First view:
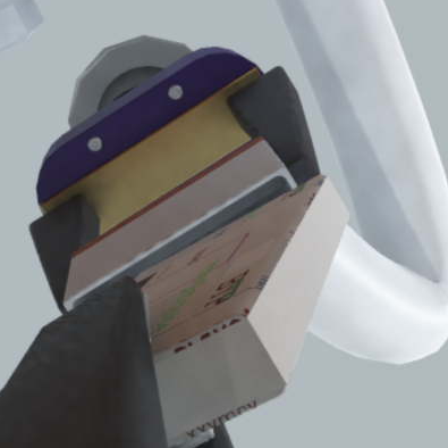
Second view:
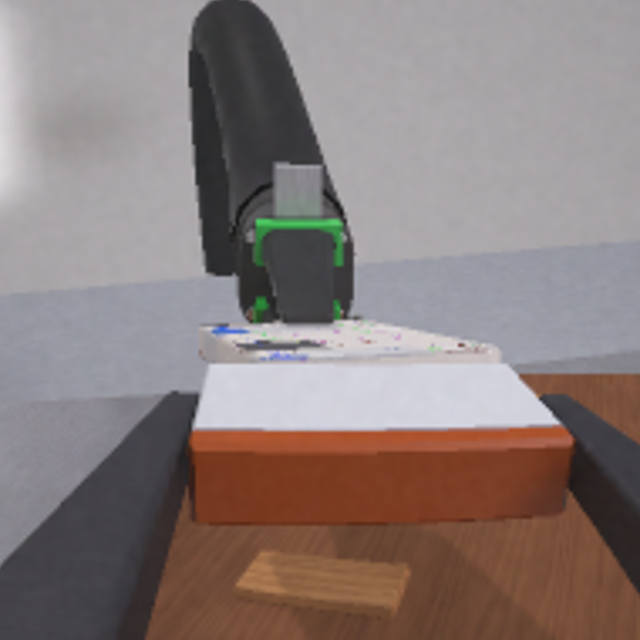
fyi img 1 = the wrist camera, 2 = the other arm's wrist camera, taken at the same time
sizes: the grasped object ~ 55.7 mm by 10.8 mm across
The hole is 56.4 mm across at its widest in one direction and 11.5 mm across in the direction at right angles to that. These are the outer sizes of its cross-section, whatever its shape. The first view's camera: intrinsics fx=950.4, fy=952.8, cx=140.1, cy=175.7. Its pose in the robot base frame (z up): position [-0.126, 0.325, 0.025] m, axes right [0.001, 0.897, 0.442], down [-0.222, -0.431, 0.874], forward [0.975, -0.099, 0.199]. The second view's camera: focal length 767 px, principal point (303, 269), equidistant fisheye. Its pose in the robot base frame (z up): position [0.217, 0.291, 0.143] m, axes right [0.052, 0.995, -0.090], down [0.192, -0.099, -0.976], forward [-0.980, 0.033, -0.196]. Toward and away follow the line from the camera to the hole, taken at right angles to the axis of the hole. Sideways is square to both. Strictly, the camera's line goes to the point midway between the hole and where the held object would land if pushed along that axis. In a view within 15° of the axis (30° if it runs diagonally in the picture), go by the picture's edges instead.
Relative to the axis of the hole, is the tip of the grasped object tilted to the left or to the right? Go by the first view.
right
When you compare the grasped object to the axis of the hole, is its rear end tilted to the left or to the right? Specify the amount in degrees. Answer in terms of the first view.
left, 17°
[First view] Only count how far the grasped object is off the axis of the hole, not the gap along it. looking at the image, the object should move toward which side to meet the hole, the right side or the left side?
the left side
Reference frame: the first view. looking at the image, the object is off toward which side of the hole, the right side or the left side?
the right side
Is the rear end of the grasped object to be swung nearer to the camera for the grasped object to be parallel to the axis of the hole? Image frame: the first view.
no
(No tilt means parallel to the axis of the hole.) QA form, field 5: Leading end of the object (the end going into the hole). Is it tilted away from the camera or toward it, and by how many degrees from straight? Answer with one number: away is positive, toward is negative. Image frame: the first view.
6°
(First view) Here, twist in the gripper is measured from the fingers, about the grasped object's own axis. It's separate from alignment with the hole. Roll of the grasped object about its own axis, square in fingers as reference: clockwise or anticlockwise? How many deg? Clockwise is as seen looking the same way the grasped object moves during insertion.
anticlockwise, 1°
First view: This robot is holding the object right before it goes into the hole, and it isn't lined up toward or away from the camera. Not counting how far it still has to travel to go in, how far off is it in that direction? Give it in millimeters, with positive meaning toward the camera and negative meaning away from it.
+3 mm
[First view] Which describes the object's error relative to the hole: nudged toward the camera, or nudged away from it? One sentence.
It's nudged toward the camera.
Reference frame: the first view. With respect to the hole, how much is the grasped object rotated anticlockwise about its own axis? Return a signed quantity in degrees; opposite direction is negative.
0
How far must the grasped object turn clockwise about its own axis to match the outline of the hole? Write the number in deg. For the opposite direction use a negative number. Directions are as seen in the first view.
0
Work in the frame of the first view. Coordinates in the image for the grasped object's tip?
(221, 258)
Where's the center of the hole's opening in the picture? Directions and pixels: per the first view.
(187, 259)
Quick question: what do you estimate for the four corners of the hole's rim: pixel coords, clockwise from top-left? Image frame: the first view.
(69, 304), (282, 172), (308, 214), (96, 343)
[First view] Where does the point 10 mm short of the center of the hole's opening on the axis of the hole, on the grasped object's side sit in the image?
(190, 273)
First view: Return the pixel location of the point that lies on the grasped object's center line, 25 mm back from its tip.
(192, 294)
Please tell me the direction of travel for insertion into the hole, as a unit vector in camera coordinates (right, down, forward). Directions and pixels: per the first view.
[-0.01, -0.22, 0.98]
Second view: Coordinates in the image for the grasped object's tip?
(388, 377)
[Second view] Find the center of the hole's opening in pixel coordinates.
(360, 398)
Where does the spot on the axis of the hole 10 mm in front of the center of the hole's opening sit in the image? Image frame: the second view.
(354, 381)
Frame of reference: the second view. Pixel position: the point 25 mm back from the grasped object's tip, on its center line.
(349, 363)
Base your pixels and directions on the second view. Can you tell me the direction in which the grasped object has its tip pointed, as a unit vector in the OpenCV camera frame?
[0.28, 0.01, -0.96]
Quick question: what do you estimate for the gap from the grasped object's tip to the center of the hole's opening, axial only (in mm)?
15 mm
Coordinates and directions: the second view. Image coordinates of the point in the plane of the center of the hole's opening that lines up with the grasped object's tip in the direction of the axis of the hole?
(399, 402)
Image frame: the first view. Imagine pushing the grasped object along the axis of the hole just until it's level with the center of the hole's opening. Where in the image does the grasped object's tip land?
(214, 238)
